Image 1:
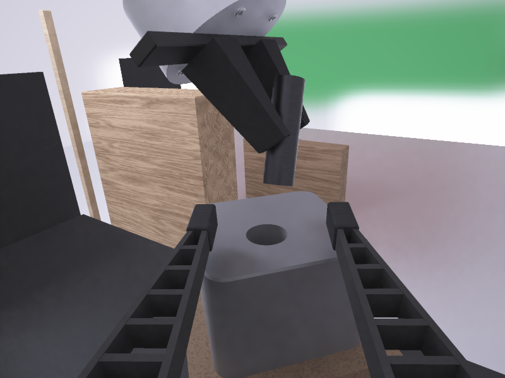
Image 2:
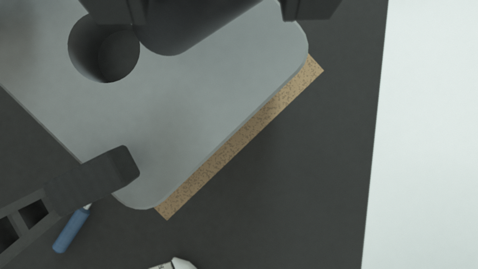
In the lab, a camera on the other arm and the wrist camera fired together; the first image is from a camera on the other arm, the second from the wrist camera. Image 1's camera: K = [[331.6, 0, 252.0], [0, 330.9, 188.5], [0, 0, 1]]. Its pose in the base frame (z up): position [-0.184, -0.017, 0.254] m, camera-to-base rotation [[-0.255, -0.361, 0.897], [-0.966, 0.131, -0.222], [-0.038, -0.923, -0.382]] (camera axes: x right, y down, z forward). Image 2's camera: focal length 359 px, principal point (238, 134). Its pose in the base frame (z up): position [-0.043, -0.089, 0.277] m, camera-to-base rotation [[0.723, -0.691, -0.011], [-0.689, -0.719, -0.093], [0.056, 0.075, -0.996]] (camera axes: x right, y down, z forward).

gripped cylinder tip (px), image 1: (277, 184)
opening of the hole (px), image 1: (266, 234)
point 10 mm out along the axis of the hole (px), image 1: (266, 215)
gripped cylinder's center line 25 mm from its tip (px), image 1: (283, 134)
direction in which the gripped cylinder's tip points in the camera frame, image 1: [-0.11, 0.99, 0.06]
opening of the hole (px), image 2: (104, 47)
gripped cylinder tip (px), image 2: (166, 21)
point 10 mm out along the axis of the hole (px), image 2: (91, 40)
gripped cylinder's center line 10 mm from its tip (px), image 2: (177, 9)
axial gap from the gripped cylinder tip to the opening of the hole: 17 mm
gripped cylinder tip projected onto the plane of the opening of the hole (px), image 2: (175, 36)
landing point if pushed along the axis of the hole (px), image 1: (278, 215)

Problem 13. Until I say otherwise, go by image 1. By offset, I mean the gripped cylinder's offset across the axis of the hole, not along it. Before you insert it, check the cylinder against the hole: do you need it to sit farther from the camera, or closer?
Closer

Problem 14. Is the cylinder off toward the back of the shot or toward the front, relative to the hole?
Toward the back

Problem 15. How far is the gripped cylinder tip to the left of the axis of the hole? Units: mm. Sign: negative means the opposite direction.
-6

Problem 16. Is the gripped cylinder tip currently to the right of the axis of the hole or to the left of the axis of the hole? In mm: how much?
6 mm right

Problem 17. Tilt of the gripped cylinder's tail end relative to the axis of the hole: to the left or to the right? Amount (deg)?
7° right

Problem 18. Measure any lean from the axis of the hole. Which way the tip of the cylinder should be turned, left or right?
It should be turned to the right.

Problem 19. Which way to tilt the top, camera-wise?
Toward the camera.
